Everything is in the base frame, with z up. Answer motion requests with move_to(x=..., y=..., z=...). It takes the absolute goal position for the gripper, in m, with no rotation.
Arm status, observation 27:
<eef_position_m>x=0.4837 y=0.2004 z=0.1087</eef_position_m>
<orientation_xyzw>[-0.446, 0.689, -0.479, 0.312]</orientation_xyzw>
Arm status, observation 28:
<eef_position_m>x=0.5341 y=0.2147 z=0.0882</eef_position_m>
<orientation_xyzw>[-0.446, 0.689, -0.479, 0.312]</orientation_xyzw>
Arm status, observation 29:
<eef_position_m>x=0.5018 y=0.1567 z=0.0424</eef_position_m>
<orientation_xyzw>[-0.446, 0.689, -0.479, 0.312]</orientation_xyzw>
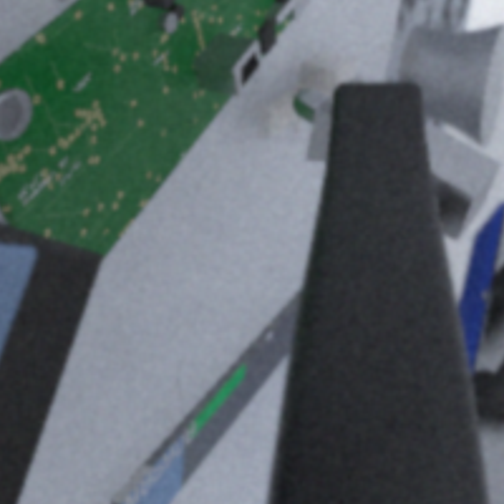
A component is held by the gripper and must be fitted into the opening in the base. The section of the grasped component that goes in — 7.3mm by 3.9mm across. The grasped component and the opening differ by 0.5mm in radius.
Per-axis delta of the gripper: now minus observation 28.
x=-0.0323 y=-0.0580 z=-0.0458
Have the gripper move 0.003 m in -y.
move_to(x=0.5018, y=0.1537, z=0.0424)
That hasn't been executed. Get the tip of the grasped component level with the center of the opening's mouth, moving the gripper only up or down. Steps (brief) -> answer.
Now at x=0.5018 y=0.1567 z=0.0424
Move by x=0.0000 y=0.0000 z=-0.0113
x: 0.5018 + 0.0000 = 0.5018
y: 0.1567 + 0.0000 = 0.1567
z: 0.0424 - 0.0113 = 0.0311
=> move_to(x=0.5018, y=0.1567, z=0.0311)
